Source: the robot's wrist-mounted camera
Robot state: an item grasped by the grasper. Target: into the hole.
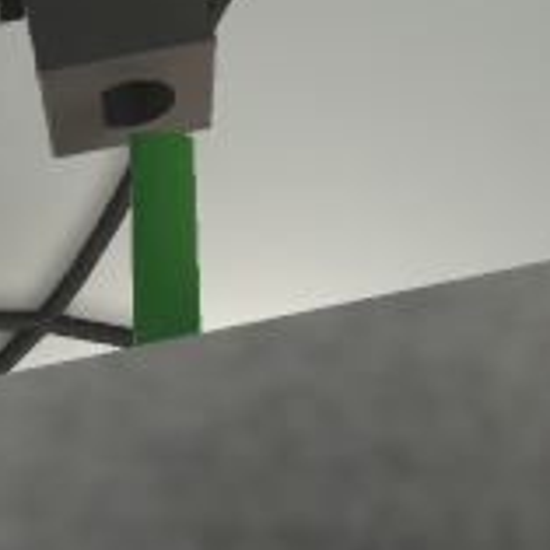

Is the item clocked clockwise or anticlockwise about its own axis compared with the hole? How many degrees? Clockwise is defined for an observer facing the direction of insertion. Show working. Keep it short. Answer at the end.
Across its tip, its midline runs from (120, 141) to (185, 140)
Matched to the hole, that would run from (120, 141) to (185, 140)
So it's rolled about 0°
Answer: 0°

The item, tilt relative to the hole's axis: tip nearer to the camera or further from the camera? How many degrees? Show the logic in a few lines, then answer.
If it were straight, the item would be seen about 62° from end-on
It's seen about 77° from end-on
Its rear end leans 77 - 62 = 15° further from the camera, so its tip points nearer to the camera
Answer: 15° nearer

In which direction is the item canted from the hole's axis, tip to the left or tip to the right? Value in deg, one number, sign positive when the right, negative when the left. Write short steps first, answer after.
Tip at (152, 141)
10 mm back along its center line: (155, 246)
If it were straight, that would be at (175, 236)
The difference has a component of 22.1 px to the left
At about 10.96 px/mm, that's 22.1 / 10.96 = 2.0 mm
Its rear end leans asin(2.0 / 10) = 12° that way, so its tip points to the right
Answer: 12

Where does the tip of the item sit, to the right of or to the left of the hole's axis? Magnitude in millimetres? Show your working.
Tip at (152, 141), hole at (131, 105)
Gap along the axis ≈ 4.8 mm
Pushed straight in, it lands at (142, 97)
Its miss has a component of 12.3 px to the right
Scale that way ≈ 10.37 px/mm
Offset = 12.3 / 10.37 = 1.2 mm
Answer: 1.2 mm right

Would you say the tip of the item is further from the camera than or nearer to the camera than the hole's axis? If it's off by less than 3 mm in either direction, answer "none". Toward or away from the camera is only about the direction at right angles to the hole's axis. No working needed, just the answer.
none

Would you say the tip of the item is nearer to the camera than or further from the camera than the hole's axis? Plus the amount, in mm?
0.9 mm nearer
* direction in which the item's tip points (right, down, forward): [-0.02, -0.96, 0.27]
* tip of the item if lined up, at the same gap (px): (141, 148)
